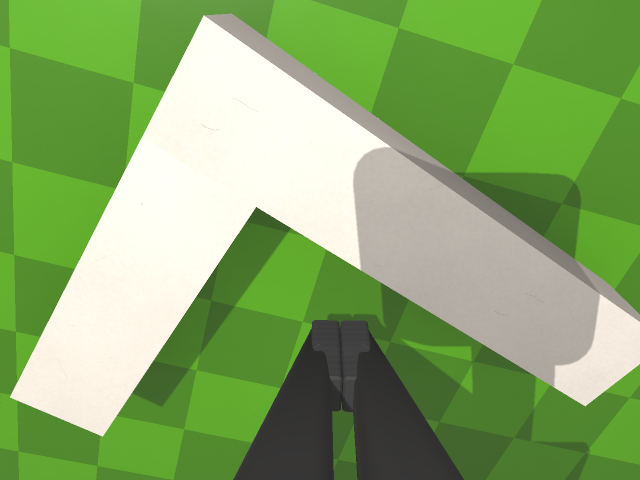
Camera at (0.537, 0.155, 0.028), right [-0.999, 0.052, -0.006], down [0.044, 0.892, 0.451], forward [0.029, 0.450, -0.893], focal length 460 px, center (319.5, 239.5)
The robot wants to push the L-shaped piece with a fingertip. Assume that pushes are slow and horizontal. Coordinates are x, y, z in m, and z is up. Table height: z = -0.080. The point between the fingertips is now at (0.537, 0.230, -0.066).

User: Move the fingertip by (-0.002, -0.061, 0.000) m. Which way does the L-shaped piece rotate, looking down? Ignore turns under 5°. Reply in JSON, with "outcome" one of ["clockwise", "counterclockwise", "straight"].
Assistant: {"outcome": "counterclockwise"}

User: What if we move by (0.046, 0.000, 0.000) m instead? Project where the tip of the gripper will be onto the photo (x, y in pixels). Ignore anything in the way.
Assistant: (160, 342)
